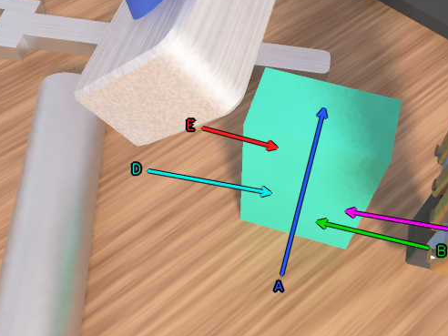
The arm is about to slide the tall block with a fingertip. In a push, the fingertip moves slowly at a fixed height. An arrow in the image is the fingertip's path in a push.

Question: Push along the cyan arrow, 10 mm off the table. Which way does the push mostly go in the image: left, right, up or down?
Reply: right

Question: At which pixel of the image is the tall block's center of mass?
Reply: (309, 168)

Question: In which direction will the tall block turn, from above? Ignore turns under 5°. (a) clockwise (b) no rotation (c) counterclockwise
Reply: b
